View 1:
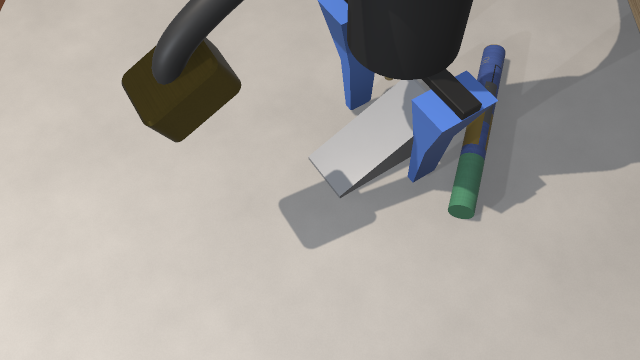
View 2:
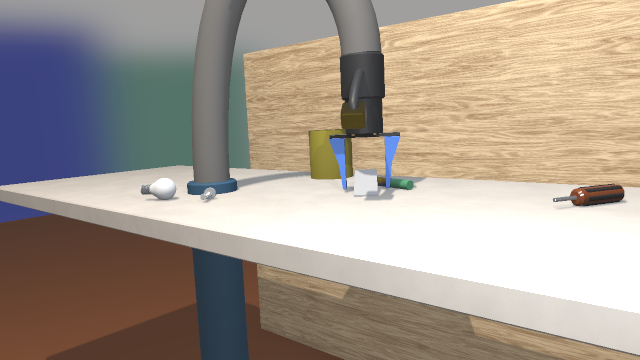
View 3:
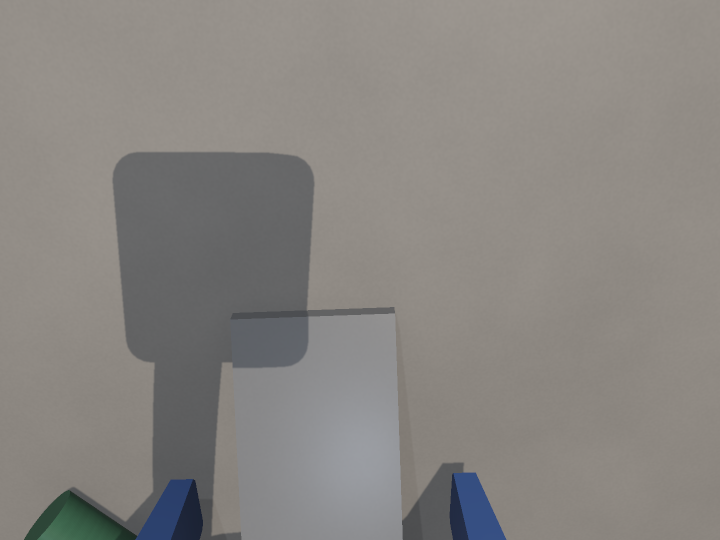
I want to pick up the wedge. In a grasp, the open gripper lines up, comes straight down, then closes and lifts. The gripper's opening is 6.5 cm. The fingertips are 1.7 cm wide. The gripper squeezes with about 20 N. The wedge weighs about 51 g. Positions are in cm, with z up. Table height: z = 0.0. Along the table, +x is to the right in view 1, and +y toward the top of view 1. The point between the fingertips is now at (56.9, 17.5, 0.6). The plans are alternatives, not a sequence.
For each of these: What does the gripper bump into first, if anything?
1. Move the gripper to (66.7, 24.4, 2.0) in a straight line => The marker
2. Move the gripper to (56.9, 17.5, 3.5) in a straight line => Nothing
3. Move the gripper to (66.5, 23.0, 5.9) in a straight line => Nothing
